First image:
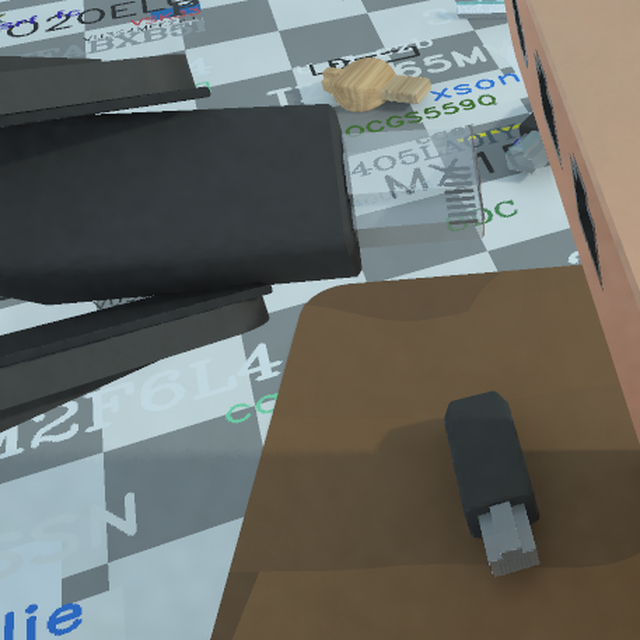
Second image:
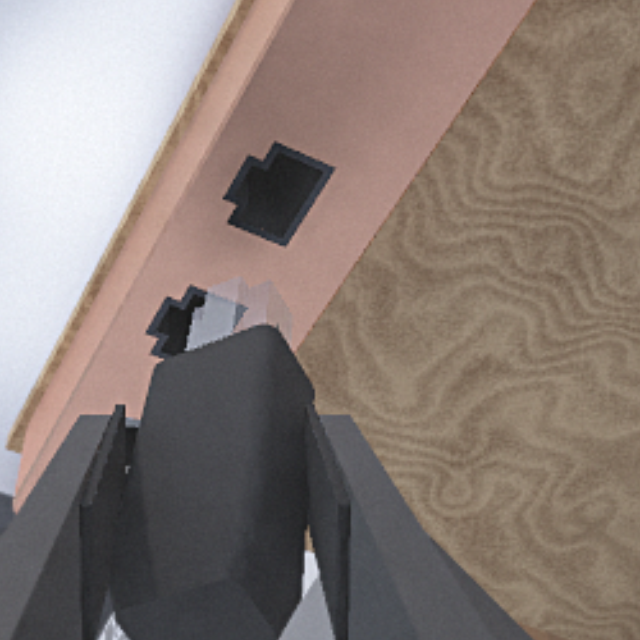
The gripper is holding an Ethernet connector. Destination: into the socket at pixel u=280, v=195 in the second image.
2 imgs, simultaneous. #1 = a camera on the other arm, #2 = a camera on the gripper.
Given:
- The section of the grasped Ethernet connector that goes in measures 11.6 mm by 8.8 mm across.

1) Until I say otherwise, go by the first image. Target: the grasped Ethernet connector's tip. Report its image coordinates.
(478, 183)
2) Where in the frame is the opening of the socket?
(586, 221)
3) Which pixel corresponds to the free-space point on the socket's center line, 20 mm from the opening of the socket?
(410, 254)
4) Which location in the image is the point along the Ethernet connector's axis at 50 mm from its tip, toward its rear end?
(8, 216)
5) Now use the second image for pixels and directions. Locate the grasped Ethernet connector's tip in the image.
(244, 312)
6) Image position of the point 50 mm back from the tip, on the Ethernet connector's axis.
(201, 592)
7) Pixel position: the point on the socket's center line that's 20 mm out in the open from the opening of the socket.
(287, 281)
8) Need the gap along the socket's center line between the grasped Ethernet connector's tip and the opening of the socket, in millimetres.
11 mm
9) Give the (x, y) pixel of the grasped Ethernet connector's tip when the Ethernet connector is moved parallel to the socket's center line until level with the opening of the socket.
(242, 265)
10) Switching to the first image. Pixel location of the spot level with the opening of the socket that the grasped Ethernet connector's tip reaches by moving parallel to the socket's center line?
(567, 168)
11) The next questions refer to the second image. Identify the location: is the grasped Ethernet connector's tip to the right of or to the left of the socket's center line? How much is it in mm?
left, 6 mm
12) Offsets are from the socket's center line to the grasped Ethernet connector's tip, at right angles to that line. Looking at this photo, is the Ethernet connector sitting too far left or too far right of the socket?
It's sitting too far left.
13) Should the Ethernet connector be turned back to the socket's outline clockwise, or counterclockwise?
counterclockwise
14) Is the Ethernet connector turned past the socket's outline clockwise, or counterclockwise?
clockwise
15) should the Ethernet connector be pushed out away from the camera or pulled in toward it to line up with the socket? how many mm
pulled in toward the camera, 11 mm
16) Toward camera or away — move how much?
11 mm toward the camera.
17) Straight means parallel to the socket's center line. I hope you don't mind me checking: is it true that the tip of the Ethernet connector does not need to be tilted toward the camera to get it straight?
No
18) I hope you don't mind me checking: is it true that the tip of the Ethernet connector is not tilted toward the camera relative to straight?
Yes
